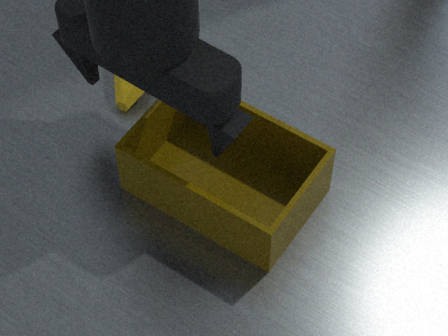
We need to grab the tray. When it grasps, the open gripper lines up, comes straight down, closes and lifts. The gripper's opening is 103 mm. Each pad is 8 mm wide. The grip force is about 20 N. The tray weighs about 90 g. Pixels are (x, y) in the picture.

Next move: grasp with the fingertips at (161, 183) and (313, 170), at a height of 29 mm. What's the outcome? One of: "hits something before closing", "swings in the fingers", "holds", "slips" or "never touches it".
hits something before closing
